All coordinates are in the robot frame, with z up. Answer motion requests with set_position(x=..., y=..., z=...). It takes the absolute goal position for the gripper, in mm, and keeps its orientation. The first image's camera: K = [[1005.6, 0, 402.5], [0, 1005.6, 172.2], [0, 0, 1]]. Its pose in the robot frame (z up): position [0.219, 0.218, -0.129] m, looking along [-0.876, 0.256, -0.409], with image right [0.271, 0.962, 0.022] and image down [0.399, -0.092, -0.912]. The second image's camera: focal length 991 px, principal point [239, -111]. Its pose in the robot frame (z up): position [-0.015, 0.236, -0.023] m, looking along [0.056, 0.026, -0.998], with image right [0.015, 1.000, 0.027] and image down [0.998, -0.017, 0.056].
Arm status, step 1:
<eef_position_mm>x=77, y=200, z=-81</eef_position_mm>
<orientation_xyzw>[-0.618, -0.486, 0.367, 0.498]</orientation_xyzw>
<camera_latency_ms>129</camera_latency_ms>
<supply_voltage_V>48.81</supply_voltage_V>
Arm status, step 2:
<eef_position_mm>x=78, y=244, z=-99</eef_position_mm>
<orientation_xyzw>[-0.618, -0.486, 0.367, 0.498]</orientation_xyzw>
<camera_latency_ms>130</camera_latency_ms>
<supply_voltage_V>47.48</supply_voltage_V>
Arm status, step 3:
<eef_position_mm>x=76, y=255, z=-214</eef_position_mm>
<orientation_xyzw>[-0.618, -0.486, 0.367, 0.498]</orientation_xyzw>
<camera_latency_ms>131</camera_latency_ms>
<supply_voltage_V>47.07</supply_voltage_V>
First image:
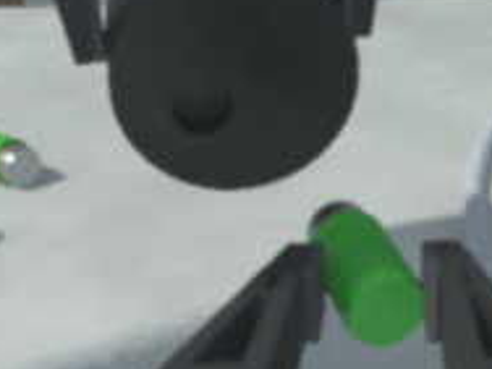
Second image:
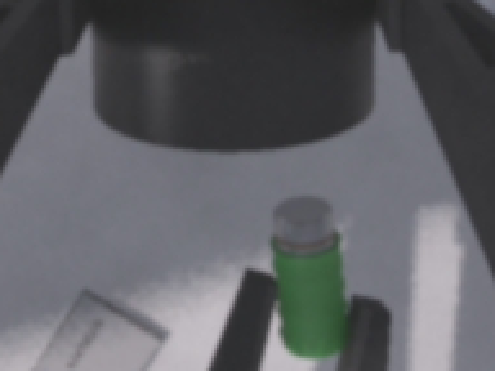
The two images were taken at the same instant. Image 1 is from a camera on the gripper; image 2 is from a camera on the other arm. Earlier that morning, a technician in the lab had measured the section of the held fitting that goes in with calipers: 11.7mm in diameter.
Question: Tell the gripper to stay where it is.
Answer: set_position(x=76, y=255, z=-214)

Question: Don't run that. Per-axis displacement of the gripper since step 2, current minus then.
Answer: x=-2, y=11, z=-115
